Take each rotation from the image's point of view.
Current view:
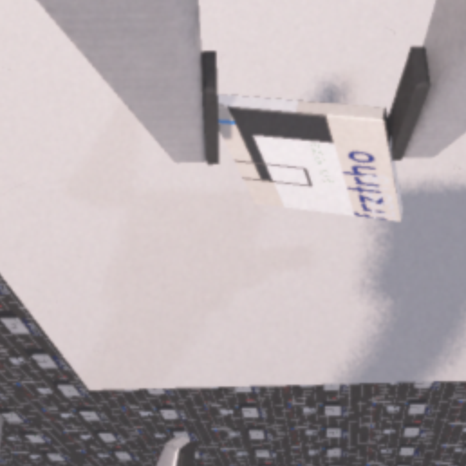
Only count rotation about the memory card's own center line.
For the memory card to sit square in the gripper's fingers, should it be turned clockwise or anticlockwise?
Anticlockwise
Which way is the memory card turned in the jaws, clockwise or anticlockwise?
Clockwise
